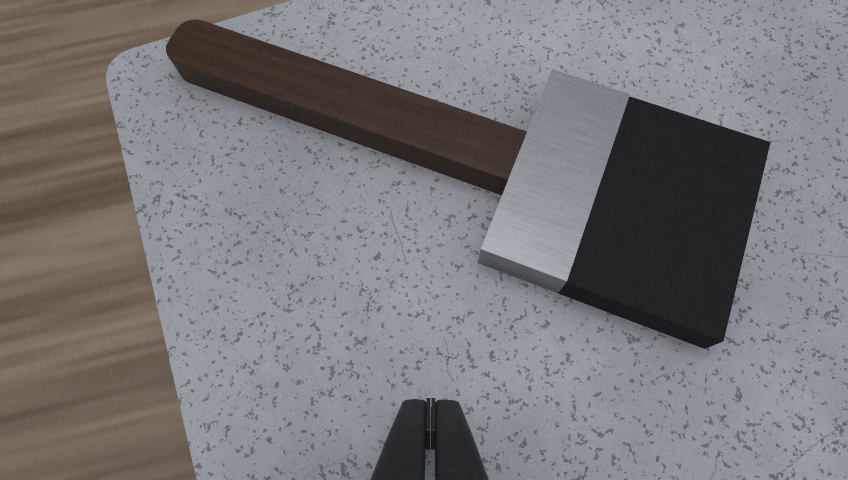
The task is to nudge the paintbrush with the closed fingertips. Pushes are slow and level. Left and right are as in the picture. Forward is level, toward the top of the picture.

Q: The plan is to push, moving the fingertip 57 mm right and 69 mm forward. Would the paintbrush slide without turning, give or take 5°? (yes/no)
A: no
